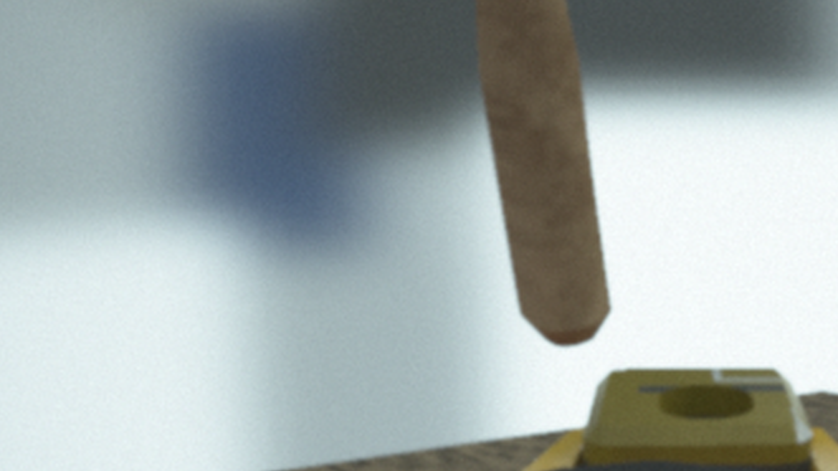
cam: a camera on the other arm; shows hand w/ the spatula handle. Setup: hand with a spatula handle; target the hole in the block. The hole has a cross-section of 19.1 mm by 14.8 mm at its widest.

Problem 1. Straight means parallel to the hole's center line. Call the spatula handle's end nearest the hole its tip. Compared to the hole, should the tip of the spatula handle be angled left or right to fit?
Left.
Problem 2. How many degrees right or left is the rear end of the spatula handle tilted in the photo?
6° left.
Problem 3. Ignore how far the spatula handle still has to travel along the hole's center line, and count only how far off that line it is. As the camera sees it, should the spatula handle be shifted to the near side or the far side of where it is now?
the far side
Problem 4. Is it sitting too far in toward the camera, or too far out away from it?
Too far in toward the camera
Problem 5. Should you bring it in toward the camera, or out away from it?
Out away from it
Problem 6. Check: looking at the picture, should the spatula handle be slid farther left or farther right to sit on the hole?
Farther right
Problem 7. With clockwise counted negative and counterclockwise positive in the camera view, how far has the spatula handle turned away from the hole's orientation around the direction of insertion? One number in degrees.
+30°
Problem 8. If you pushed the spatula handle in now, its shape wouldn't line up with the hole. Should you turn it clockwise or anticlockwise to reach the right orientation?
Turn it clockwise.
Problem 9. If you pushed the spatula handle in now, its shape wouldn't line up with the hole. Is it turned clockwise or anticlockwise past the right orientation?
It's turned anticlockwise past it.
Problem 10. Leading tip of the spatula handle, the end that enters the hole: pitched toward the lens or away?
Away
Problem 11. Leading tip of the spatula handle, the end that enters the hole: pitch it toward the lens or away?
Toward the lens
